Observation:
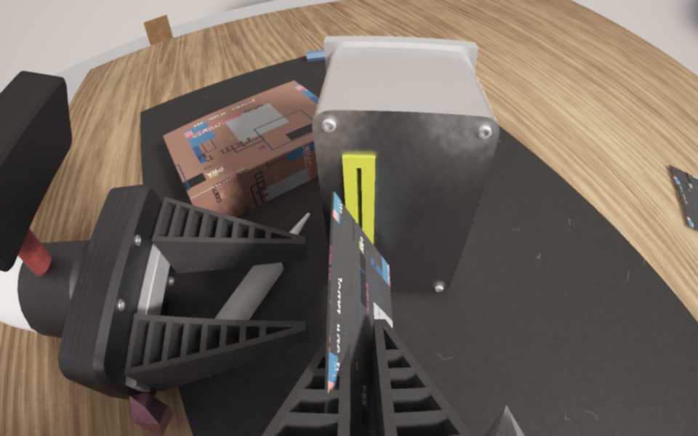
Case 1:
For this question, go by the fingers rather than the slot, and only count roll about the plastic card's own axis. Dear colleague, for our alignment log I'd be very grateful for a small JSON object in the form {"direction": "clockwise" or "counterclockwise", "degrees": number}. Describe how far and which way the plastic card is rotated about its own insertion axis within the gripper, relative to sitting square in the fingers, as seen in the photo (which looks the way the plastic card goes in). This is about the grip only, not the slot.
{"direction": "counterclockwise", "degrees": 25.2}

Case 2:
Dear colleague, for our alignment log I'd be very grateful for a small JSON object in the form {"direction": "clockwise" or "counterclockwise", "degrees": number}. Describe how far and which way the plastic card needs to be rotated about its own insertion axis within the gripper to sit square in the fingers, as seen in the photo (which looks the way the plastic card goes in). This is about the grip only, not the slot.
{"direction": "clockwise", "degrees": 25.2}

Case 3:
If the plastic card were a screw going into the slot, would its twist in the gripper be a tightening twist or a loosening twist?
It would be a loosening twist of 25.2 degrees.

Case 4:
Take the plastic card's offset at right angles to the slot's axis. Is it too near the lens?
No

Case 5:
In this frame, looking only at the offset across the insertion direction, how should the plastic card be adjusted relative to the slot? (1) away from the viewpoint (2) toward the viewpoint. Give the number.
2

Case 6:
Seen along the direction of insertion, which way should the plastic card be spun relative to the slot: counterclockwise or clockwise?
It should be spun clockwise.

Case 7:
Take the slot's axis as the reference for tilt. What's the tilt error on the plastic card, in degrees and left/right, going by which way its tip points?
4.2° left

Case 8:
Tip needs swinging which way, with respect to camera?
Away from the camera.

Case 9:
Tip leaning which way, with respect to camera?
Toward the camera.

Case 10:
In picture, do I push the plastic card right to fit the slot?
No
